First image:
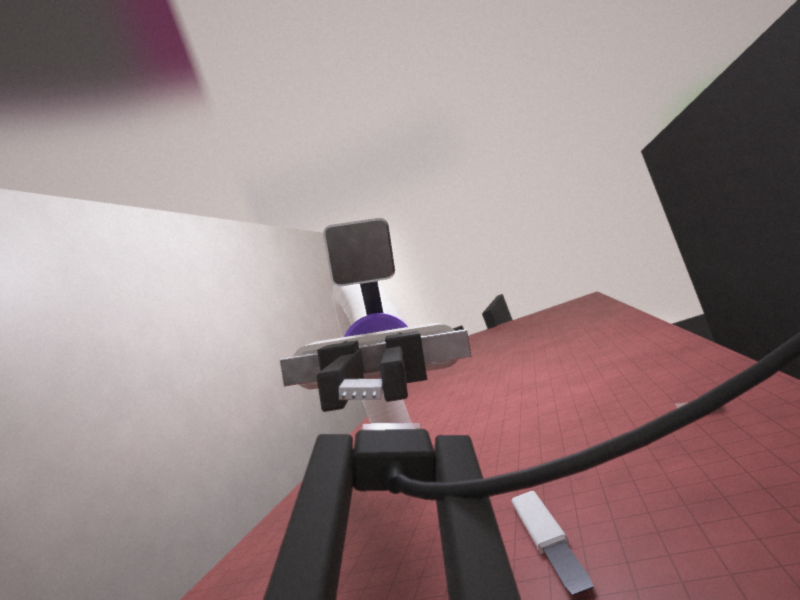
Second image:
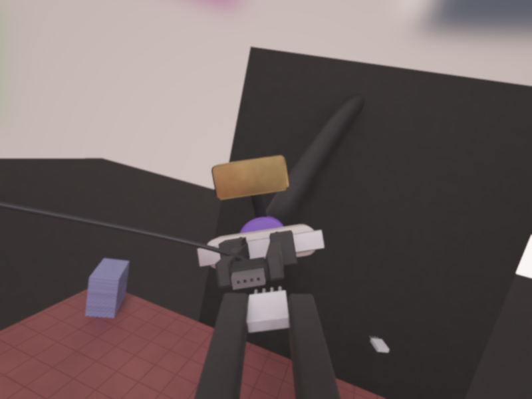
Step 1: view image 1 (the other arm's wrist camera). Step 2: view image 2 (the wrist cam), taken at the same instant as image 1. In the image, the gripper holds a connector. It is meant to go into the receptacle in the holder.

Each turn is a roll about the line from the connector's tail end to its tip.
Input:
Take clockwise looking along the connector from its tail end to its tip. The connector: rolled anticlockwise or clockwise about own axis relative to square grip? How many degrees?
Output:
8 deg anticlockwise
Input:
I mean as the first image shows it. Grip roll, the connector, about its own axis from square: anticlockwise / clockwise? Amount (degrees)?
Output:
8 deg clockwise
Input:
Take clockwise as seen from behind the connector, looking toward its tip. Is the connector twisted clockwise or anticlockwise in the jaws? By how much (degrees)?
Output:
8 deg anticlockwise
